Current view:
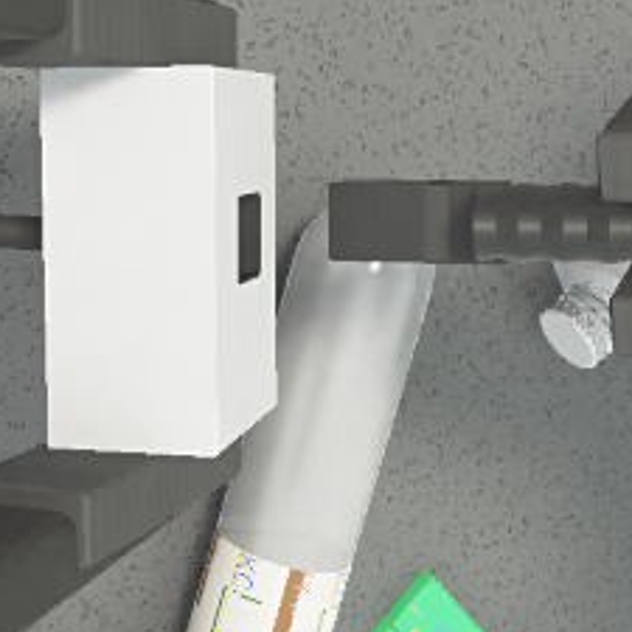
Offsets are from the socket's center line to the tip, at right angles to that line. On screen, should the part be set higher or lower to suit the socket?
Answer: lower

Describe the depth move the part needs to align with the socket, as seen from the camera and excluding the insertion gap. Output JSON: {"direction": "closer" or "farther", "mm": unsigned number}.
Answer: {"direction": "closer", "mm": 9.3}

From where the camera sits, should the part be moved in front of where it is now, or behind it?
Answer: in front
